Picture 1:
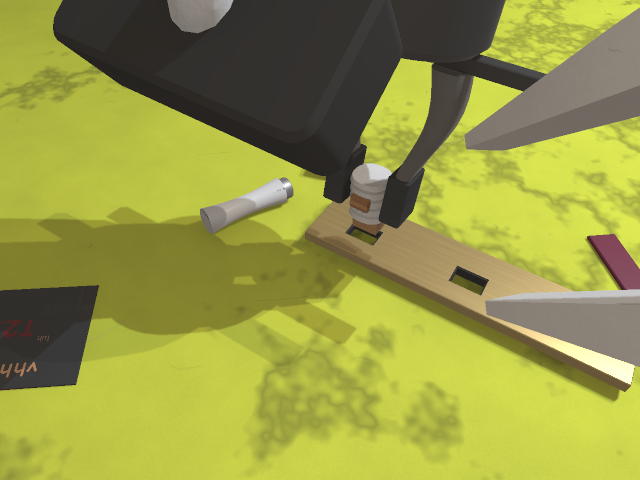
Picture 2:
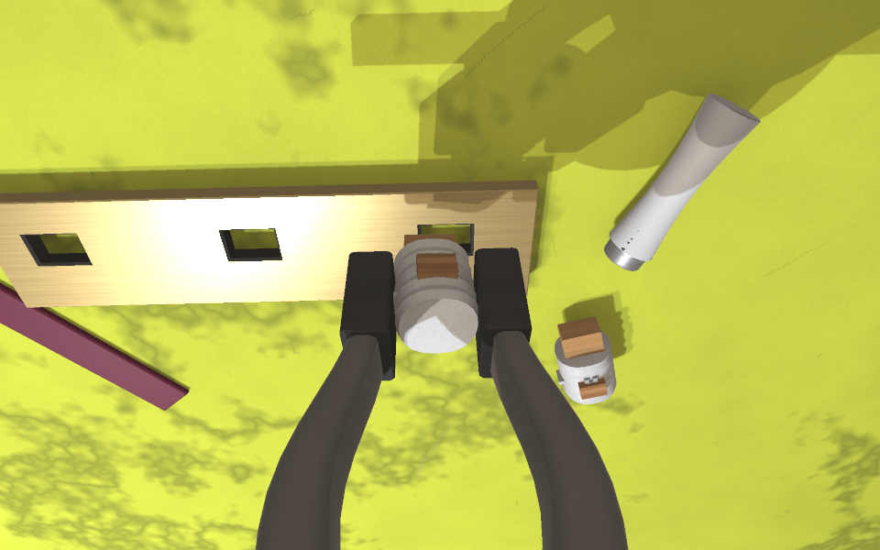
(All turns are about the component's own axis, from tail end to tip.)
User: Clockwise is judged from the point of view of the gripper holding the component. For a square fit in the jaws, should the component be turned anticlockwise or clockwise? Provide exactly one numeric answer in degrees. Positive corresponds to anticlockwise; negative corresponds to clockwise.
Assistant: 4
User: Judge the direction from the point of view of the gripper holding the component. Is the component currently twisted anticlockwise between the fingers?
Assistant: No
